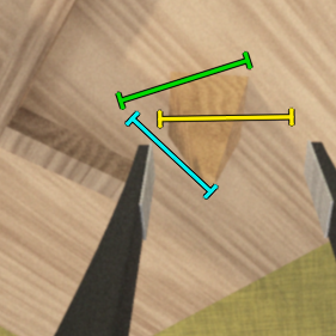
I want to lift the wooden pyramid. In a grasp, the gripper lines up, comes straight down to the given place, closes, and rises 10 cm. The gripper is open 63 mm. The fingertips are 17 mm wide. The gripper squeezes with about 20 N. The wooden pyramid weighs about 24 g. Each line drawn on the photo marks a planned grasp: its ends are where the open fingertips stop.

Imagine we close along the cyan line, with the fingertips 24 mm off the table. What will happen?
It slips out as the fingers close.
